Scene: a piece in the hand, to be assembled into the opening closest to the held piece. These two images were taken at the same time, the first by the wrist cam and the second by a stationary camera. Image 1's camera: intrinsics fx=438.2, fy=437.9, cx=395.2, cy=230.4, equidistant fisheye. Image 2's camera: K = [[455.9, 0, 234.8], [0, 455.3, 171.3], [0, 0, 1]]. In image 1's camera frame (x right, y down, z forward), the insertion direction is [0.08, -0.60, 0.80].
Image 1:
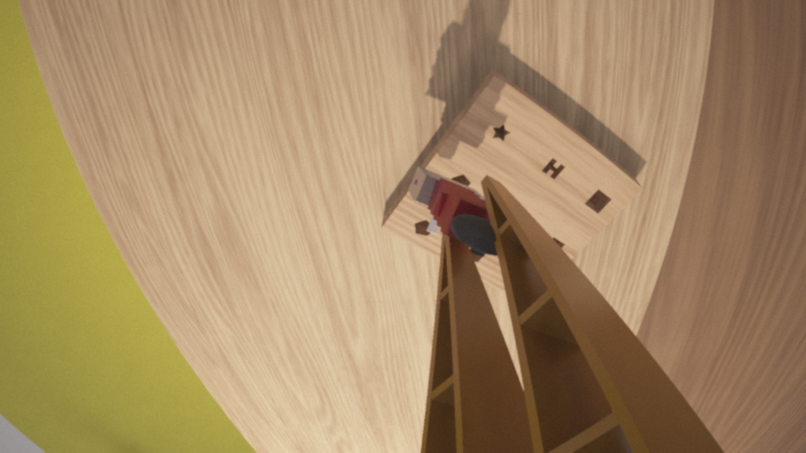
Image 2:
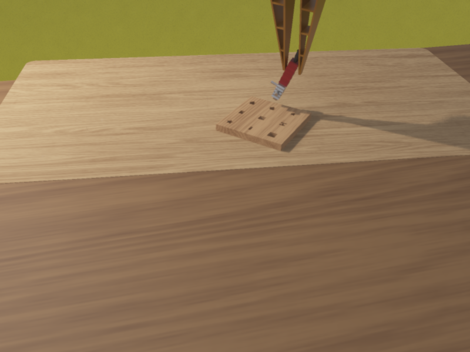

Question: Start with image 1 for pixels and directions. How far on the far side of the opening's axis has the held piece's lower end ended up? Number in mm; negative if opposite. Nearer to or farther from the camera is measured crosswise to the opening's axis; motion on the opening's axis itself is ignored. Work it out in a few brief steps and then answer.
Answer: Image 1: tip at [439, 186], opening at [460, 183]
Image 2: tip at [275, 98], opening at [272, 108]
Let g be the gap along the axis, d the offset away from image 1's camera, and s the offset to the right in image 1
s ≈ -7.4 mm
In image 1 it looks 0.5 mm out along the axis: 0.51 g + 0.86 d + 0.04 s = 0.5
In image 2 it looks 10.8 mm out along the axis: 0.88 g - 0.1 d - 0.45 s = 10.8
Solving: g = 8.1 mm, d = -3.8 mm
Answer: -3.8
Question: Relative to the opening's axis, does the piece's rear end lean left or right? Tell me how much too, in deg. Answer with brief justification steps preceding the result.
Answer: Tip at [439, 186]
50 mm back along its center line: [473, 225]
If it were straight, that would be at [439, 288]
The difference has a component of 35.6 px right
At about 4.12 px/mm, that's 35.6 / 4.12 = 8.6 mm
Its rear end leans asin(8.6 / 50) = 10° that way, so its tip points left
Answer: right, 10°
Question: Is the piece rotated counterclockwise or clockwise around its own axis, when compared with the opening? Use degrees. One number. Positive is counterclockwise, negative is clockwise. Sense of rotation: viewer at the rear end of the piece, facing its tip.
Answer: +9
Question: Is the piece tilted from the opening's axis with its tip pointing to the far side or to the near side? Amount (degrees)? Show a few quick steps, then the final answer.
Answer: Tip at [439, 186]
50 mm back along its center line: [473, 225]
If it were straight, that would be at [439, 288]
The difference has a component of 52.0 px to the near side
At about 3.15 px/mm, that's 52.0 / 3.15 = 16.5 mm
Its rear end leans asin(16.5 / 50) = 19° that way, so its tip points to the far side
Answer: far side, 19°
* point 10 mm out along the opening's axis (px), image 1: [461, 198]
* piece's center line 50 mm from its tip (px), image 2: [295, 60]
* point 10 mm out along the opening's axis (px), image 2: [273, 100]
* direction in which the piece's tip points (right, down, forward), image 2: [-0.36, 0.67, 0.65]
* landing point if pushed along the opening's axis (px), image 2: [274, 105]
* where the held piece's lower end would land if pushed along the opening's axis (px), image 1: [439, 175]
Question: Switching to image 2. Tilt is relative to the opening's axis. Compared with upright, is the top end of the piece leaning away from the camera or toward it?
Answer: toward
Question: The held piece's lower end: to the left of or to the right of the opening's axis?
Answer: right
